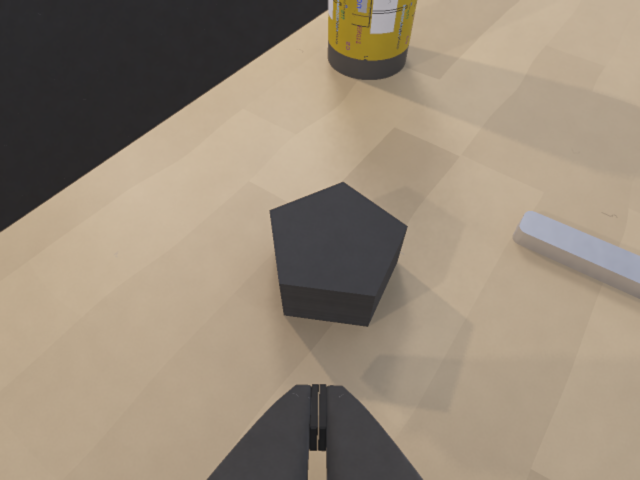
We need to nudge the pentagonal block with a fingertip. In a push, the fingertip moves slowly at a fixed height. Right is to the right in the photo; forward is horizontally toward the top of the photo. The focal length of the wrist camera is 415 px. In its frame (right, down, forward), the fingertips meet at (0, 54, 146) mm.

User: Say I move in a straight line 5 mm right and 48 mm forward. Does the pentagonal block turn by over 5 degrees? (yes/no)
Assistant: no

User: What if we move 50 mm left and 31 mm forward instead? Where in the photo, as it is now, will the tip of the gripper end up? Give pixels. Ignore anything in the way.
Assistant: (192, 312)

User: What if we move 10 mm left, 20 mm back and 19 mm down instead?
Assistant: (289, 465)
